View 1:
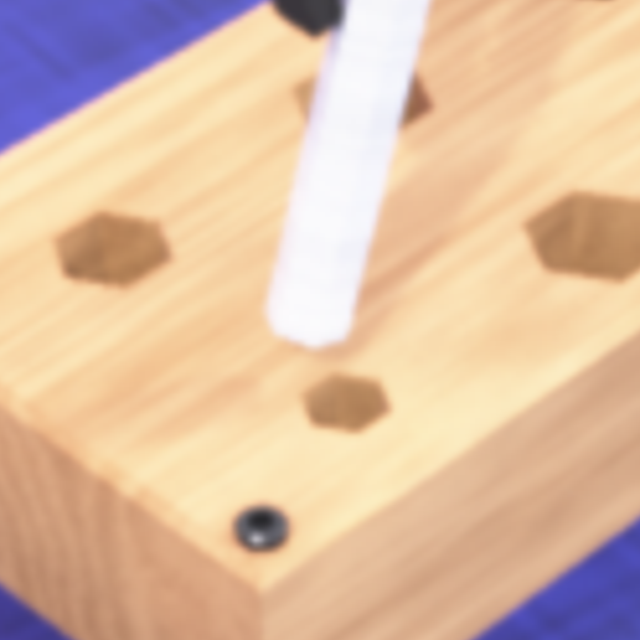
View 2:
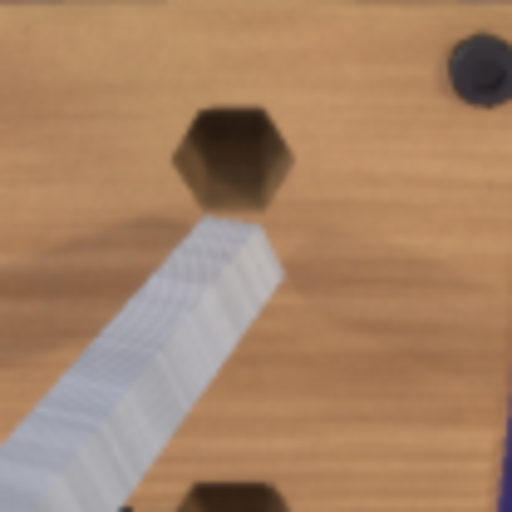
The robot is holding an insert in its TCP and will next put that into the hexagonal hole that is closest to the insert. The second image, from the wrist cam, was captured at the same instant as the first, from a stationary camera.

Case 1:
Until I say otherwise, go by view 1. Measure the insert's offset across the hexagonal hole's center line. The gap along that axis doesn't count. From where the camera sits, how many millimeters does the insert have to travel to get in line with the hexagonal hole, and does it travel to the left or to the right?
4.8 mm, to the right
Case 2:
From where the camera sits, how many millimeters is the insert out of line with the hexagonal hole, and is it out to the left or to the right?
4.8 mm, to the left
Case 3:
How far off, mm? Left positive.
4.8 mm
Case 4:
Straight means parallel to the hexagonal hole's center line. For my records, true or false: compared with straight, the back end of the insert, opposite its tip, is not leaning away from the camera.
False
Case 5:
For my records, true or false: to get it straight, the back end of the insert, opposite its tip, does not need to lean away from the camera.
True
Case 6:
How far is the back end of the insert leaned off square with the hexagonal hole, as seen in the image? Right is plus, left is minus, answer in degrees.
13°
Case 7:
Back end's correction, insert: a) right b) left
b
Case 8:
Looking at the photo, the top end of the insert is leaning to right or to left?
right
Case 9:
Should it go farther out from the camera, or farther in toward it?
Farther in toward the camera, 5.2 mm.
